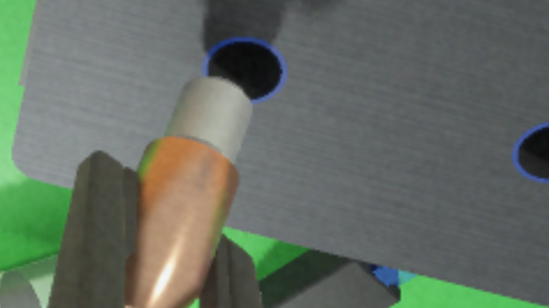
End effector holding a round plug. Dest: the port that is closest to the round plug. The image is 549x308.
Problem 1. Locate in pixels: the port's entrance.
[244, 71]
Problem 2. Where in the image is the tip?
[220, 92]
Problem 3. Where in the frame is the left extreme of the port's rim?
[207, 68]
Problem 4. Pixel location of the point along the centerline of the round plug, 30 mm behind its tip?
[156, 260]
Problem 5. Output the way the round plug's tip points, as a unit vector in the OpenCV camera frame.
[0.33, -0.80, 0.50]
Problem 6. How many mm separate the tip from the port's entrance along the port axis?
5.9 mm
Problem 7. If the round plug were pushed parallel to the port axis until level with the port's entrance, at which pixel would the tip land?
[222, 69]
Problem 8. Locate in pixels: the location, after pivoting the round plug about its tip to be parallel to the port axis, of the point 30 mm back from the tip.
[206, 233]
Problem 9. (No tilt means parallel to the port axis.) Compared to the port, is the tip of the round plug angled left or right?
Right.
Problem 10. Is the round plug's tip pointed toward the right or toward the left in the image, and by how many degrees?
Toward the right, 13°
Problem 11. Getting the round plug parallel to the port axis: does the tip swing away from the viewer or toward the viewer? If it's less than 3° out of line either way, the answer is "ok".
away
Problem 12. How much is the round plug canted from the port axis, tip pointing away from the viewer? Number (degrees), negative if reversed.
-17
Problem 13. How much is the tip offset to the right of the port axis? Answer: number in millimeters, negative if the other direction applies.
-3.4
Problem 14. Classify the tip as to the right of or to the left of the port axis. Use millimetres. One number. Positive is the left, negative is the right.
3.4
